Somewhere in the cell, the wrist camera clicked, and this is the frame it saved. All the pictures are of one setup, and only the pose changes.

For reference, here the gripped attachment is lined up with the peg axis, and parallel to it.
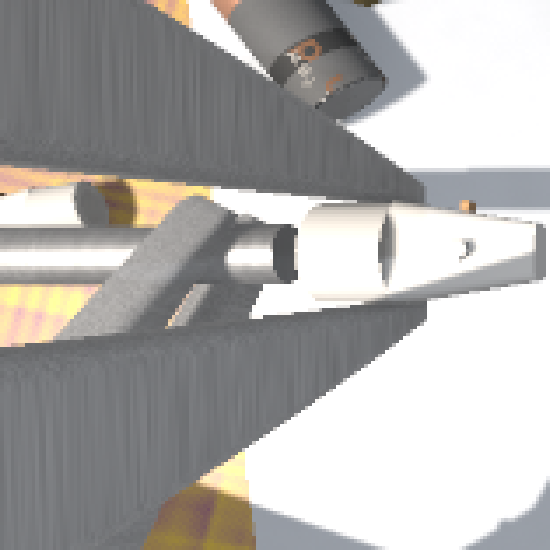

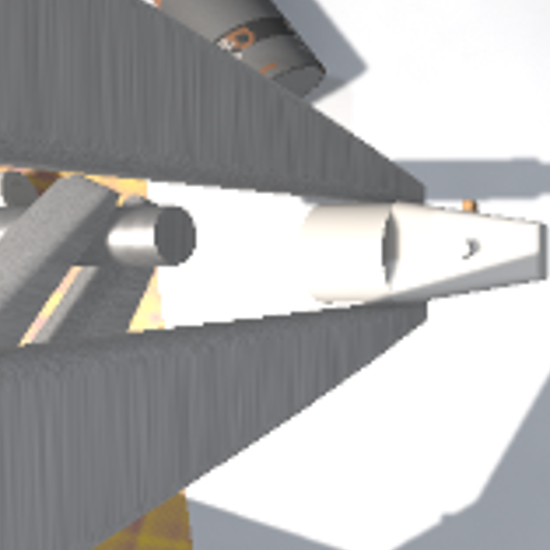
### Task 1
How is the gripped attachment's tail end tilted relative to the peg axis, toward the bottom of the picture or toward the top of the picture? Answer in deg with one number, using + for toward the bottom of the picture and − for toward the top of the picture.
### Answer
0
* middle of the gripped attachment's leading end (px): [324, 253]
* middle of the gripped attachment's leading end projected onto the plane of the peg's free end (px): [180, 255]

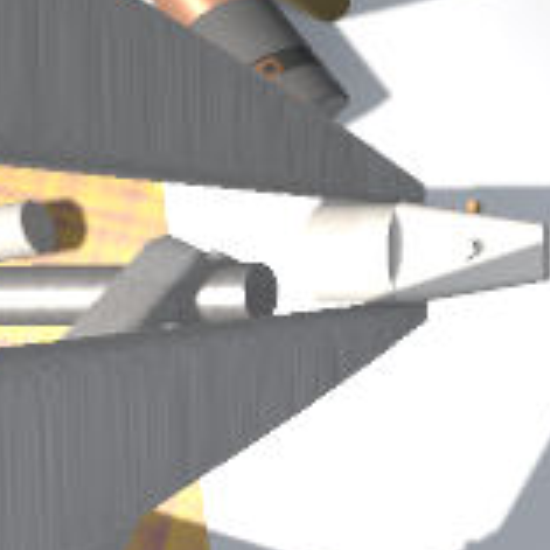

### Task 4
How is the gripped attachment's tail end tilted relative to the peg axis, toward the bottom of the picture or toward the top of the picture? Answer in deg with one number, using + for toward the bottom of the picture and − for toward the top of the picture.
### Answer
0
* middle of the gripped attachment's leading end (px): [325, 253]
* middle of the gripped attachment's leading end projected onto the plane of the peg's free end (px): [260, 254]

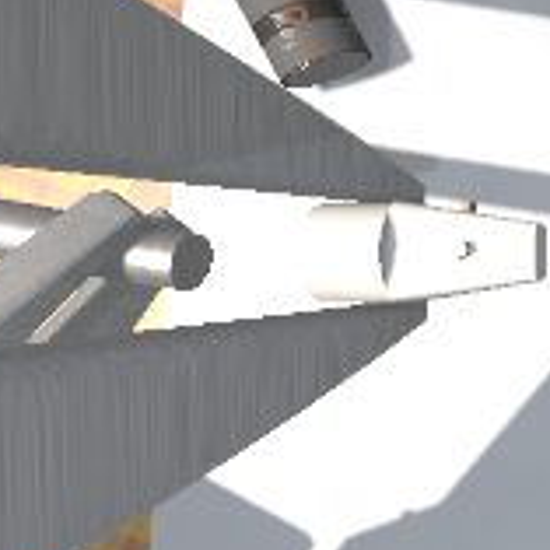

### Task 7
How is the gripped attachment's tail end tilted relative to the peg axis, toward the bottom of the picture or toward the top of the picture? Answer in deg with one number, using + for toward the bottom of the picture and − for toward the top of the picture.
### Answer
-10
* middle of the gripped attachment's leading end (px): [323, 253]
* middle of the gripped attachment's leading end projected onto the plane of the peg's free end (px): [204, 233]

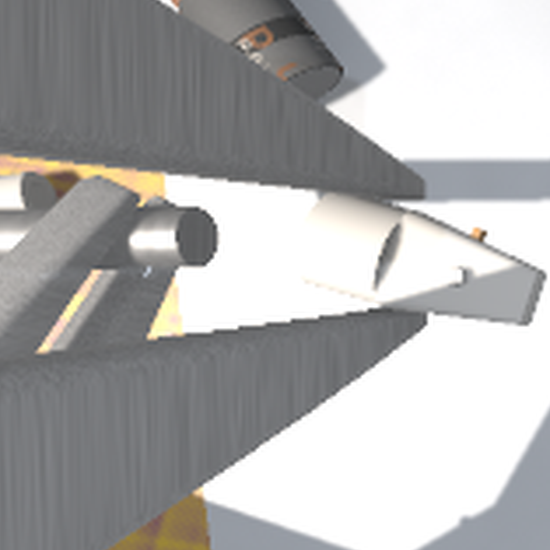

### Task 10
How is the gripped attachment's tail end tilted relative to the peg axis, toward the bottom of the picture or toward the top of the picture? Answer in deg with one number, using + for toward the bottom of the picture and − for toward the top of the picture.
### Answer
17
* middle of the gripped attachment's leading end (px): [326, 236]
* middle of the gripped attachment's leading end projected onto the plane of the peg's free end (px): [216, 237]
